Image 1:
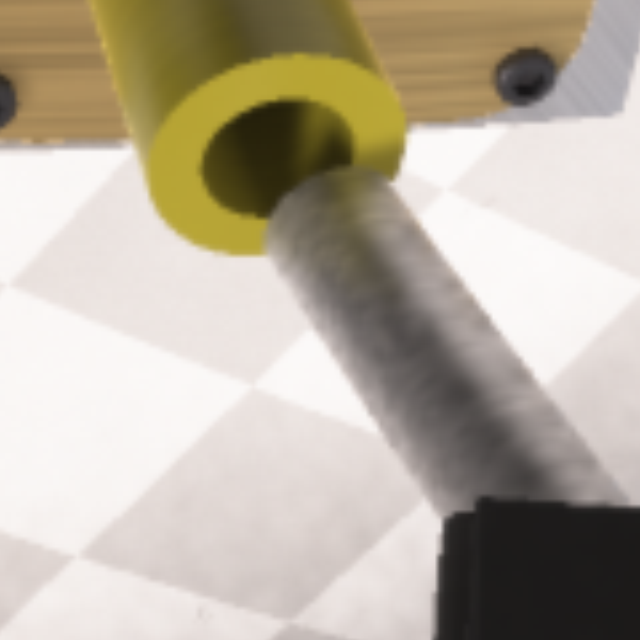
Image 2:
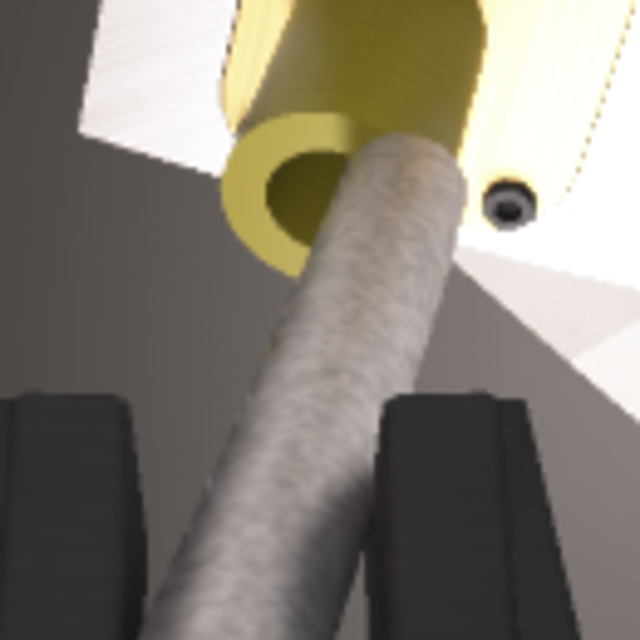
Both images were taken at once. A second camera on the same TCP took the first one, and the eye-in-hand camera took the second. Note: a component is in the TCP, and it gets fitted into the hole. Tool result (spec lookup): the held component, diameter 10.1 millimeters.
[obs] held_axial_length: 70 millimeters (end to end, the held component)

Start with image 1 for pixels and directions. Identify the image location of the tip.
(330, 223)
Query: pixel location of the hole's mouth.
(278, 159)
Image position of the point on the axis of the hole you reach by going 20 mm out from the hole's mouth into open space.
(364, 368)
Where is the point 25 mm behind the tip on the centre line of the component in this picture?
(505, 470)
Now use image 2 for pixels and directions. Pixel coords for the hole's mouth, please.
(330, 203)
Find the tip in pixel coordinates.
(405, 189)
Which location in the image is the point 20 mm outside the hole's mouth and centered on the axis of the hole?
(273, 363)
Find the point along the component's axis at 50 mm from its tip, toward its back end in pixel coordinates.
(261, 579)
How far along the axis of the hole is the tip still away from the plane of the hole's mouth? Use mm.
0.9 mm
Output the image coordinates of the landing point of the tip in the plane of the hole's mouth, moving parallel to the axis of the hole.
(407, 182)
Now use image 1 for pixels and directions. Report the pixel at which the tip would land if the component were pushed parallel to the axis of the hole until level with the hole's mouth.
(327, 214)
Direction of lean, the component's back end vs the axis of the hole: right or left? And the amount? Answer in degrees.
Right, 8.7 degrees
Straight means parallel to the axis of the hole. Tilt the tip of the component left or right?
Right
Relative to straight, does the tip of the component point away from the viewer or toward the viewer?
toward
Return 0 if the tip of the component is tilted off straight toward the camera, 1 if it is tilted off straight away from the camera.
0
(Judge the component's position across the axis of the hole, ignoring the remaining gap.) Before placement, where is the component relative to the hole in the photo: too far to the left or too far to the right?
It's too far to the right.
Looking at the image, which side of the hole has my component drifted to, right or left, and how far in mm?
Right, 1.7 mm
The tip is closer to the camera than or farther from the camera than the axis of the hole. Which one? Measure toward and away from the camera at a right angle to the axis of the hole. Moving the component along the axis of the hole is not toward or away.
Farther
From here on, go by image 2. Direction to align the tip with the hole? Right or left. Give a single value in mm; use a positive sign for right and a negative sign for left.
-5.4
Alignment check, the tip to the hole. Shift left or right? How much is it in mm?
Left, 5.4 mm
